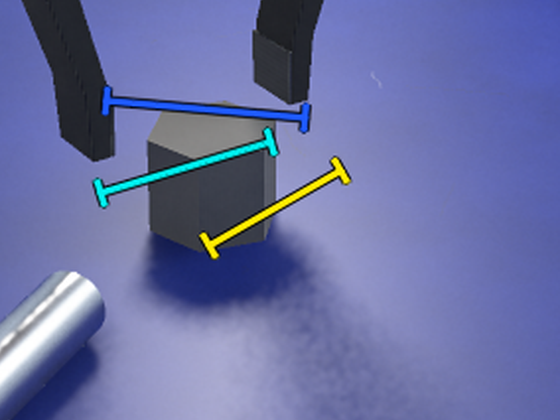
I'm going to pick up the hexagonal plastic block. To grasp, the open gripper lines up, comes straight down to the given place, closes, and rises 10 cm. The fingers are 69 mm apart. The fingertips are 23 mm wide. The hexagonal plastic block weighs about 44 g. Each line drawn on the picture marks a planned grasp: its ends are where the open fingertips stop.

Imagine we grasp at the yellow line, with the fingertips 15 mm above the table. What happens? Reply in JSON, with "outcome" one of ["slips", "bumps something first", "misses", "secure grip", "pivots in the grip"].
{"outcome": "slips"}
